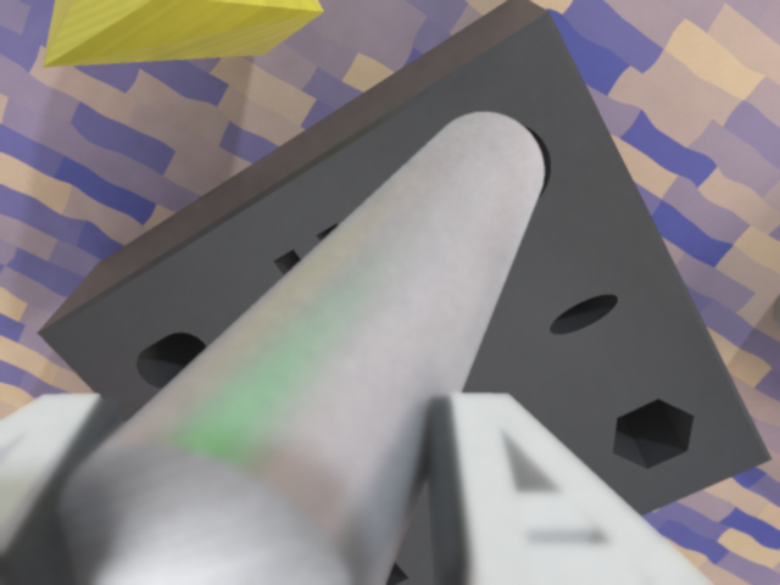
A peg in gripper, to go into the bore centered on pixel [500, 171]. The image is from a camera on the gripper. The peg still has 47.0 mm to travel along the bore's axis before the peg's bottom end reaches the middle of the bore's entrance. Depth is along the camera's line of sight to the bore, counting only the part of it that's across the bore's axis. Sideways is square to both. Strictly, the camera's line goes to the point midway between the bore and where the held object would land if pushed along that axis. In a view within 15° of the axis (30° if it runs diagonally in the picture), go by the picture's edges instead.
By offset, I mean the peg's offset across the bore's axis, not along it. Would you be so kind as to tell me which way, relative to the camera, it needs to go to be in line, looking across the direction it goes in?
Away from the camera

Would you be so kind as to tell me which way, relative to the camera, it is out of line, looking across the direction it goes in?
Toward the camera

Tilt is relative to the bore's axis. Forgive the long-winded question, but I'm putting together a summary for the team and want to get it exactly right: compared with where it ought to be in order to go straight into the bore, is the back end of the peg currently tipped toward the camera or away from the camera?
Toward

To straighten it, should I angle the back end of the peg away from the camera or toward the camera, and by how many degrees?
Away from the camera, 8 degrees

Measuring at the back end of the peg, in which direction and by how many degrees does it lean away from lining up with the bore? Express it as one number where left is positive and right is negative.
+14°

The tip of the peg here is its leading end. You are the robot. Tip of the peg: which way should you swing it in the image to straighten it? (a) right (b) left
b

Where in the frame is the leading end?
(484, 171)

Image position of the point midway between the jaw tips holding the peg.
(279, 438)

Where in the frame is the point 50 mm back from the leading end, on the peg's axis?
(409, 280)

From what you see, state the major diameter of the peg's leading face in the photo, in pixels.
118 px

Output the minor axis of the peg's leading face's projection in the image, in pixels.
114 px

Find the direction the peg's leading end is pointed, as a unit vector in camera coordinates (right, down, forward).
[0.29, -0.40, 0.87]

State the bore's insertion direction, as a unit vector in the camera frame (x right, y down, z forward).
[0.00, -0.45, 0.89]

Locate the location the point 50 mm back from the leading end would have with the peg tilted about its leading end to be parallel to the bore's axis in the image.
(531, 298)

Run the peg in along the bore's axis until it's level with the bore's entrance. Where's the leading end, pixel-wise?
(462, 111)

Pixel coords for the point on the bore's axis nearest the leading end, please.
(533, 246)
